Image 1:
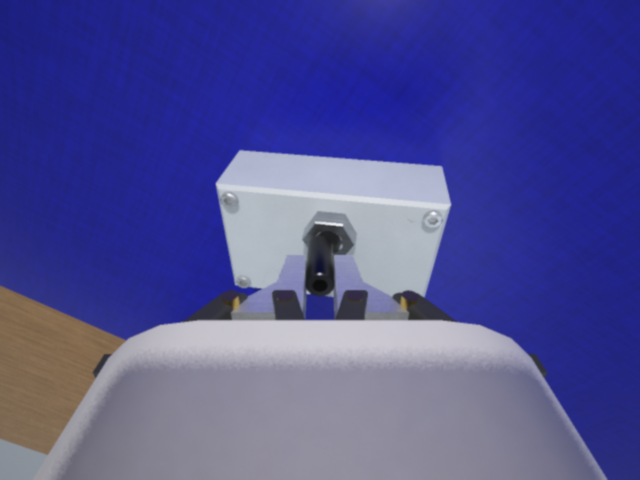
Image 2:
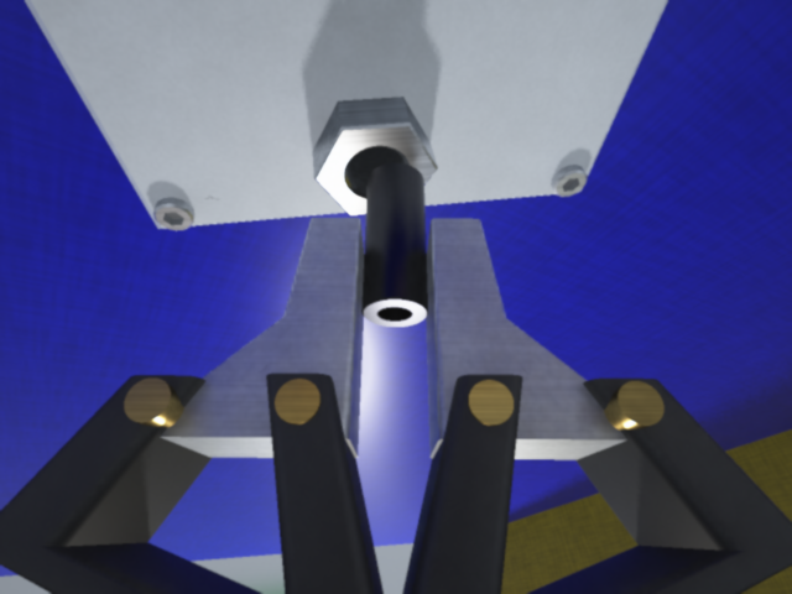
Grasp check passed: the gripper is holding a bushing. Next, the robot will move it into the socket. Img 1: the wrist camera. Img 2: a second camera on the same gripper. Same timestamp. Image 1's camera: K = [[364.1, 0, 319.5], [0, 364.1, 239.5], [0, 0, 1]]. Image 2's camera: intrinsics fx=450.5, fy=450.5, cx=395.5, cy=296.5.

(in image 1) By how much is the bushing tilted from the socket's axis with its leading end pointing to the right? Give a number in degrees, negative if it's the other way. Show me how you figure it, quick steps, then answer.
Leading end at (320, 246)
20 mm back along its center line: (320, 278)
If it were straight, that would be at (311, 284)
The difference has a component of 7.2 px to the right
At about 2.98 px/mm, that's 7.2 / 2.98 = 2.4 mm
Its tail end leans asin(2.4 / 20) = 7° that way, so its leading end points to the left
Answer: -7
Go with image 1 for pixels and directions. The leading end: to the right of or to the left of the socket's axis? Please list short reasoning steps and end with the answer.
Leading end at (320, 246), socket at (328, 242)
Gap along the axis ≈ 2.6 mm
Pushed straight in, it lands at (321, 242)
Its miss has a component of 7.2 px to the left
Scale that way ≈ 2.6 px/mm
Offset = 7.2 / 2.6 = 2.8 mm
Answer: Left
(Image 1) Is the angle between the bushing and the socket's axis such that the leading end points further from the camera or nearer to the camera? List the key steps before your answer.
Leading end at (320, 246)
20 mm back along its center line: (320, 278)
If it were straight, that would be at (311, 284)
The difference has a component of 6.6 px nearer to the camera
At about 2.07 px/mm, that's 6.6 / 2.07 = 3.2 mm
Its tail end leans asin(3.2 / 20) = 9° that way, so its leading end points further from the camera
Answer: Further
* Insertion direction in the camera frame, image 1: [0.15, -0.62, 0.77]
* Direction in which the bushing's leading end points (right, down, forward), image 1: [0.00, -0.52, 0.86]
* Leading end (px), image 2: (395, 183)
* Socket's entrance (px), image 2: (377, 174)
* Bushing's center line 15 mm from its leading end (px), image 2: (395, 260)
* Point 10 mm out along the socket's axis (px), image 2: (384, 216)
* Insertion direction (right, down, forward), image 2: [-0.14, -0.81, 0.57]
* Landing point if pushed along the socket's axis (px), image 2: (393, 173)
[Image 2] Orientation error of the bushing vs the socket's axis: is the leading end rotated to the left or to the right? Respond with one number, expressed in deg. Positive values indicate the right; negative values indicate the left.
9
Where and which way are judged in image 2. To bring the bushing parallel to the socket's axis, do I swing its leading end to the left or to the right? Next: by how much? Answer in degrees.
Left, 9°
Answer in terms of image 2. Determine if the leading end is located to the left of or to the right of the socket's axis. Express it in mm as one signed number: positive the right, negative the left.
2.8
